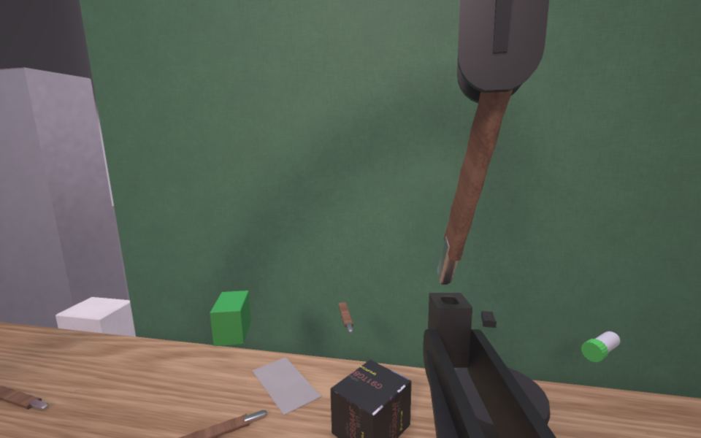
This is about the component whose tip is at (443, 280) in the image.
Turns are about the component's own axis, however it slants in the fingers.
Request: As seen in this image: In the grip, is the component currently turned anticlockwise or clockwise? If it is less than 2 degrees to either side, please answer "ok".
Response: anticlockwise

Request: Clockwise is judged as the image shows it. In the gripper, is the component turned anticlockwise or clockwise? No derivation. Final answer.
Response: anticlockwise
